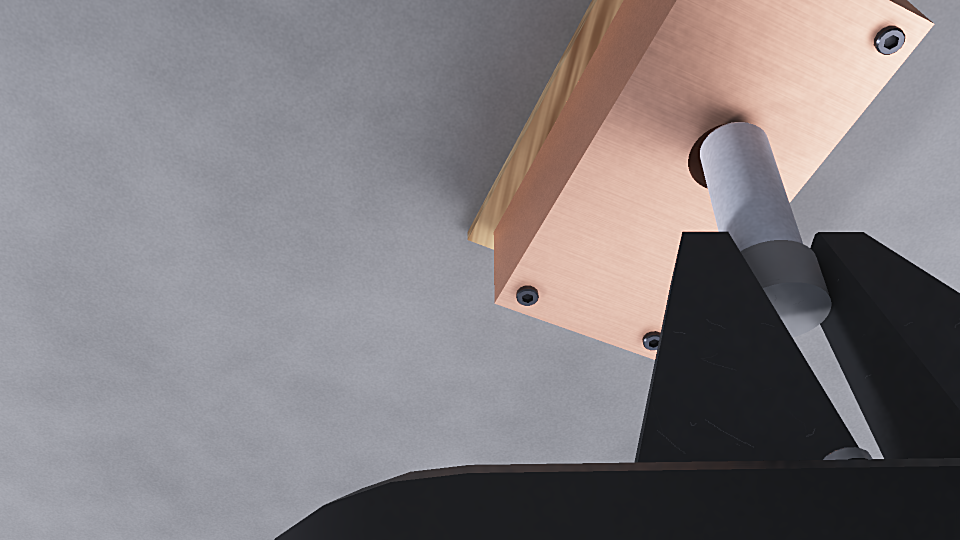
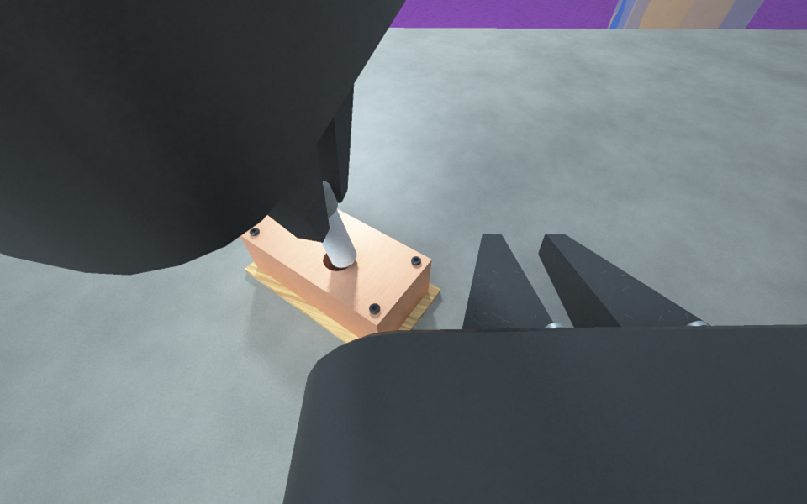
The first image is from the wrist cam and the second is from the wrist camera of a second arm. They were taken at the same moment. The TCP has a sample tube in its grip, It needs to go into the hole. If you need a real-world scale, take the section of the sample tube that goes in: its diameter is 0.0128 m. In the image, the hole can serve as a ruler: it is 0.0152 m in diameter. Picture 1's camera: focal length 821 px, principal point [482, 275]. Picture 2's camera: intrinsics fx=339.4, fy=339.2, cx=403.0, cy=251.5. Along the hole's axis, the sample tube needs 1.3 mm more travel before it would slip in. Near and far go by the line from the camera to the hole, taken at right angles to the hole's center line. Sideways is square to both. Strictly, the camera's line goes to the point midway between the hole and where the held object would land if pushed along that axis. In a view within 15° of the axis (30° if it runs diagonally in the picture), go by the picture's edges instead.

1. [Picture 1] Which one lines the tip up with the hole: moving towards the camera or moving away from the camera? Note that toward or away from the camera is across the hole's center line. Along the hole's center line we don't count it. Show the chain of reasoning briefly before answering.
Picture 1: tip at [732, 145], hole at [727, 157]
Picture 2: tip at [344, 258], hole at [338, 258]
Let g be the gap along the axis, d the offset away from picture 1's camera, and s the offset to the right in picture 1
s ≈ 1.9 mm
In picture 1 it looks -1.7 mm out along the axis: 0.55 g + 0.83 d - 0.01 s = -1.7
In picture 2 it looks -0.5 mm out along the axis: 0.64 g - 0.04 d - 0.77 s = -0.5
Solving: g = 1.3 mm, d = -2.9 mm
=> away

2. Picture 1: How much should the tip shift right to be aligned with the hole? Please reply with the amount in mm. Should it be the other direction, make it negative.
-1.9

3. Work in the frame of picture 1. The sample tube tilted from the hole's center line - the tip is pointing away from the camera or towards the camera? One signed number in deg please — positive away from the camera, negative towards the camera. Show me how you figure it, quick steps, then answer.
Tip at [732, 145]
30 mm back along its center line: [766, 263]
If it were straight, that would be at [776, 235]
The difference has a component of 24.1 px away from the camera
At about 4.64 px/mm, that's 24.1 / 4.64 = 5.2 mm
Its tail end leans asin(5.2 / 30) = 10° that way, so its tip points towards the camera
=> -10
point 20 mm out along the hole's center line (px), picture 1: [753, 214]
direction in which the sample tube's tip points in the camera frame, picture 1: [0.01, -0.76, 0.65]
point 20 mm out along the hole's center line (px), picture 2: [332, 230]
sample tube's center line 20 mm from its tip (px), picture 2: [330, 229]
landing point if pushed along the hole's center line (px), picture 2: [345, 260]
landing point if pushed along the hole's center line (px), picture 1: [731, 142]
